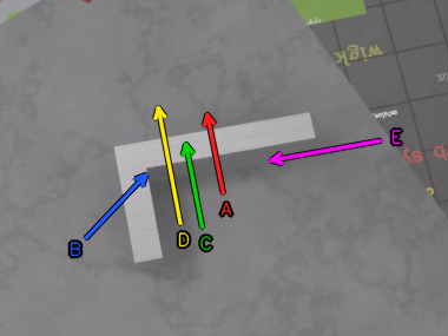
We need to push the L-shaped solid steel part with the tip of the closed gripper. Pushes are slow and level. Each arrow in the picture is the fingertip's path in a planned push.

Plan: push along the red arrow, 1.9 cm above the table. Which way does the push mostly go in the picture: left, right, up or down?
up

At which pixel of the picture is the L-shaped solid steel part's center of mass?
(191, 172)

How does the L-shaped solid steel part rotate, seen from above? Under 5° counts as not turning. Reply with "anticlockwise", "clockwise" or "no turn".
anticlockwise
